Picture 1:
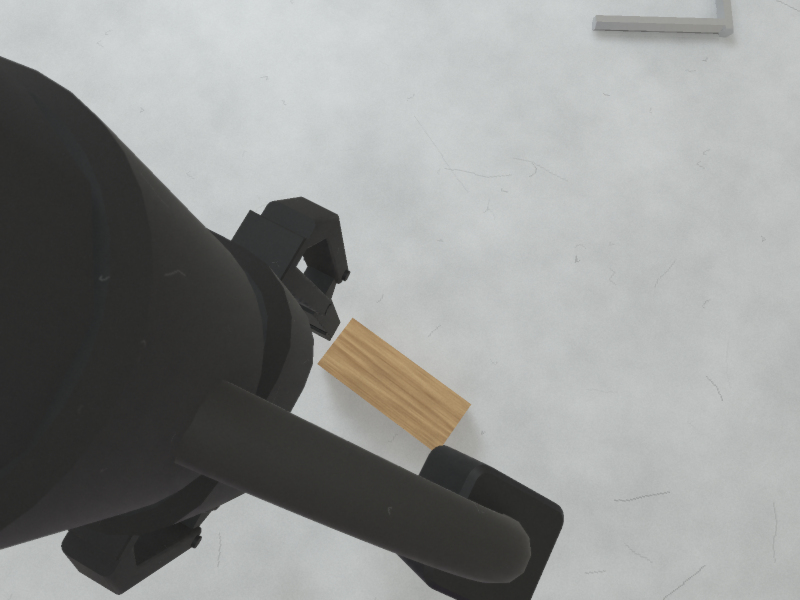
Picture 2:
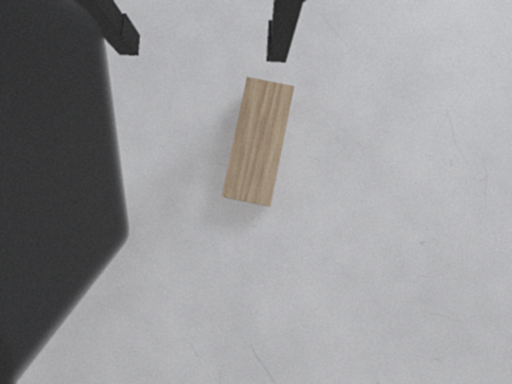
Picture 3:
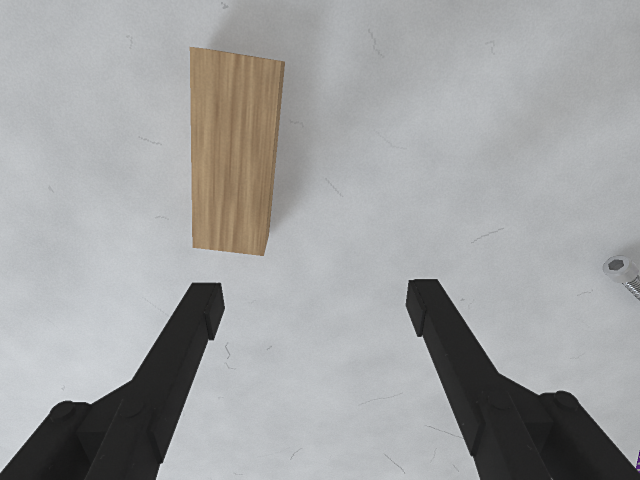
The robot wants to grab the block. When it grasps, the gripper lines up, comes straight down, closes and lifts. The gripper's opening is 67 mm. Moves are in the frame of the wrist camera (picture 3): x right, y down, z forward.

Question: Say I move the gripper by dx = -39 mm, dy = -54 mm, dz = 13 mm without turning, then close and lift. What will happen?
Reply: It's held firmly, and lifts cleanly.

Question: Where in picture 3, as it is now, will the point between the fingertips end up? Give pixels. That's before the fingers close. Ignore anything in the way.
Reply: [217, 153]

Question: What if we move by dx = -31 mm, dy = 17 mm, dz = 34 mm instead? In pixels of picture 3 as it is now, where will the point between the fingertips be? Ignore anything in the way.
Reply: [249, 318]

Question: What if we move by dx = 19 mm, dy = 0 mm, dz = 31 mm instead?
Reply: [357, 283]

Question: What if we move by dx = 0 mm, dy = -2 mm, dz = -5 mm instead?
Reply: [315, 291]
